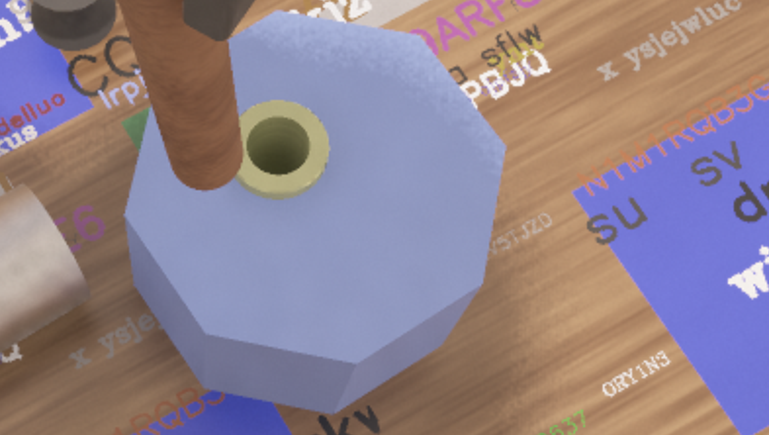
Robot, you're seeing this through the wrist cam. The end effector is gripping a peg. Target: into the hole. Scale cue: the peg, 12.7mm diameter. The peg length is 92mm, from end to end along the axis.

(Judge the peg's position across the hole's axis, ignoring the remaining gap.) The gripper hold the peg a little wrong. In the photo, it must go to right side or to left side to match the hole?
Right side

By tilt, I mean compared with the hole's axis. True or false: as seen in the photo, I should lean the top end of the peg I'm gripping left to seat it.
False

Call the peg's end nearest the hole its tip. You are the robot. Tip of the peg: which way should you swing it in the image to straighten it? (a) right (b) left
b

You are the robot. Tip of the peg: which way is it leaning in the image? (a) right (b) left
a

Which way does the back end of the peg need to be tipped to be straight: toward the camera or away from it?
The back end needs to be tipped away from the camera.

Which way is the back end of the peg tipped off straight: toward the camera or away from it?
The back end is tipped toward the camera.

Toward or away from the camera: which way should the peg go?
Away from the camera

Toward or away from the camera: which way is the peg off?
Toward the camera
